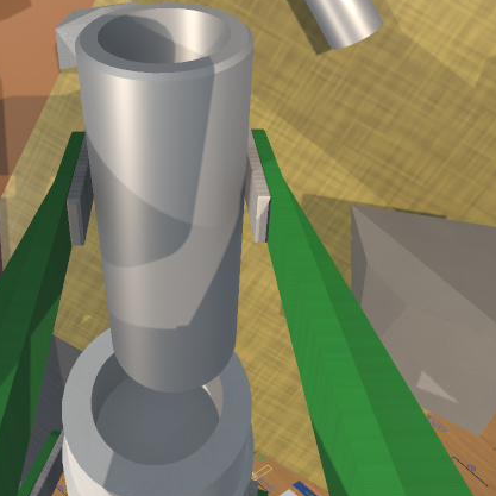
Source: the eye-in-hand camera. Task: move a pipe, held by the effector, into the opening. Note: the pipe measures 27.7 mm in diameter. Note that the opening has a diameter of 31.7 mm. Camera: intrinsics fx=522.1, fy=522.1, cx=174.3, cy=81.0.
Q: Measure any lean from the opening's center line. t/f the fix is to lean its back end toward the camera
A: false
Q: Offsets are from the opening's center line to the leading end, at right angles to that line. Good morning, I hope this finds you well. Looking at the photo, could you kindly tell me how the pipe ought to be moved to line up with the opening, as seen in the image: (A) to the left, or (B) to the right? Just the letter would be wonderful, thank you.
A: A
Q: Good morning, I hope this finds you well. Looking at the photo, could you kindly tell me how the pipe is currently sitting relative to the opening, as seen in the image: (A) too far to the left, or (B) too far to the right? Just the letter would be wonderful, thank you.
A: B
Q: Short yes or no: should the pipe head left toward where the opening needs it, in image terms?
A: Yes
